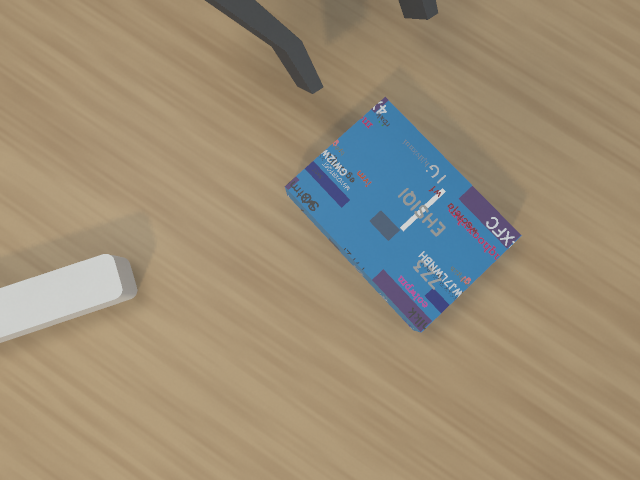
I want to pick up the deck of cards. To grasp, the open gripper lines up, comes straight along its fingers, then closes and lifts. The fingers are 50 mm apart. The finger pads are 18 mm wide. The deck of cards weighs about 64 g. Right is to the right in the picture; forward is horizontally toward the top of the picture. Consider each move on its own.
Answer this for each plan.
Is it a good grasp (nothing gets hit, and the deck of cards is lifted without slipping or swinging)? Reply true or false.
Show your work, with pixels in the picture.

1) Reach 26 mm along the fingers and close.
Open fingertips: (341, 137) and (433, 76)
Their height above the table: 13 mm
Way in: a finger hits the deck of cards at (342, 135).
Answer: false

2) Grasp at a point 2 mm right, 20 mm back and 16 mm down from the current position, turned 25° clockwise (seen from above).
Open fingertips: (310, 121) and (423, 103)
Their height above the table: 13 mm
Way in: clear.
The fingers overlap it by 5 mm from their tips.
They meet a corner or a slope.
That's too steep for friction to hold.
Answer: false
